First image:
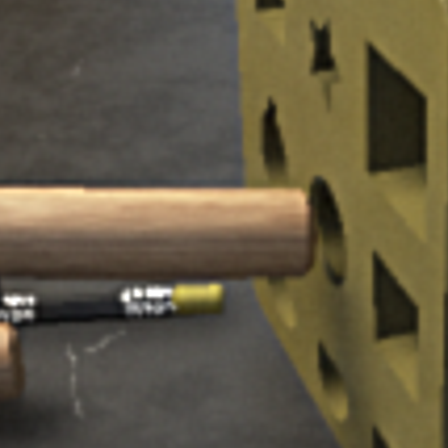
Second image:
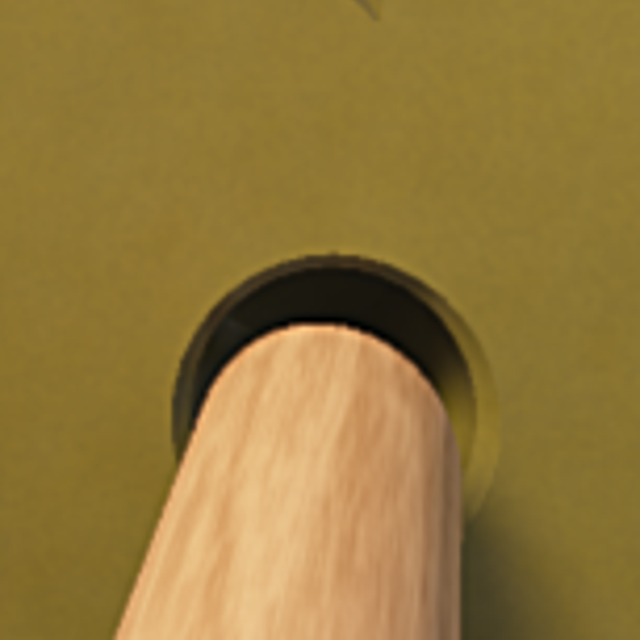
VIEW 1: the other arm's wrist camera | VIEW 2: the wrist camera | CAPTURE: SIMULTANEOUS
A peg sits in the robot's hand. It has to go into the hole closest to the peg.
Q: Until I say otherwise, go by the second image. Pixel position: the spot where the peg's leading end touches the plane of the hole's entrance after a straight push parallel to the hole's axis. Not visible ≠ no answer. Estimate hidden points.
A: (325, 431)

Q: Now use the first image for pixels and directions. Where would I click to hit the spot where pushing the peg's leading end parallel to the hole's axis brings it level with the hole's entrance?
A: (326, 232)

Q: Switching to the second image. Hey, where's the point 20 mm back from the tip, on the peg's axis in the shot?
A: (303, 593)

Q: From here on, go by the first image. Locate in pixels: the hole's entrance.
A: (327, 230)

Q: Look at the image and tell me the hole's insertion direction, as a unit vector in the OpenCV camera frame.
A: [0.90, -0.15, 0.40]

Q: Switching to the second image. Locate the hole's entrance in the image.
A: (335, 421)

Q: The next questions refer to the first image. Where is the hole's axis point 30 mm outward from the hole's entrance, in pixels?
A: (175, 259)

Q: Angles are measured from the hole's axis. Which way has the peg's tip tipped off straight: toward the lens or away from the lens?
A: Toward the lens, by 5°.

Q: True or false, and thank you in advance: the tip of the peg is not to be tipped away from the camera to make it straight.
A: False

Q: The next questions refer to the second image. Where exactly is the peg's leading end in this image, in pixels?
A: (329, 454)

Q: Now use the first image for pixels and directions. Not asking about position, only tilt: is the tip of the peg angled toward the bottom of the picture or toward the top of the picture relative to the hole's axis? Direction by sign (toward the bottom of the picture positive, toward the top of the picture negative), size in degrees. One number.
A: 11

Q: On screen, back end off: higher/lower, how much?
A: Higher, 11°

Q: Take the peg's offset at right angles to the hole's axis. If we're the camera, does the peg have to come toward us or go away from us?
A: toward us

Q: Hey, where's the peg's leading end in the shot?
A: (311, 234)
